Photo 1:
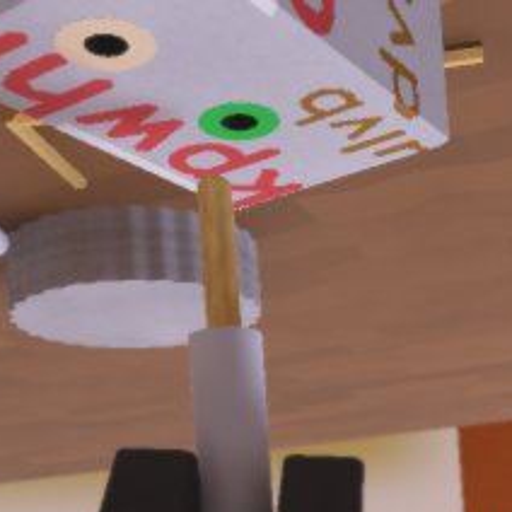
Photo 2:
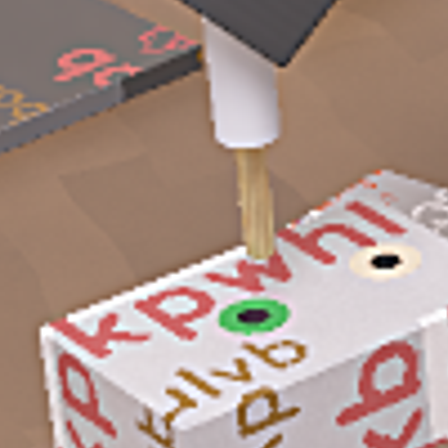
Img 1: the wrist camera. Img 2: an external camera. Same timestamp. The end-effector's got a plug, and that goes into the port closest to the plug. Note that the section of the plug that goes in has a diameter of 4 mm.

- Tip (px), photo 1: [213, 180]
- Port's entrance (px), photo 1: [239, 122]
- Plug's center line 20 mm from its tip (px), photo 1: [225, 353]
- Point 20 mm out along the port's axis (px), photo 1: [251, 292]
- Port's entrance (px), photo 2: [253, 316]
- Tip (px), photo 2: [261, 254]
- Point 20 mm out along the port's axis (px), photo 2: [238, 182]
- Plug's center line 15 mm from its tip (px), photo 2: [250, 153]
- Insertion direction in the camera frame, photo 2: [0.04, 0.87, 0.49]
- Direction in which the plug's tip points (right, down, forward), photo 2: [0.04, 0.87, 0.49]
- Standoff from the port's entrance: 7.3 mm
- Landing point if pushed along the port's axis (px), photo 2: [267, 303]
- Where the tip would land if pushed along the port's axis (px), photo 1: [209, 116]
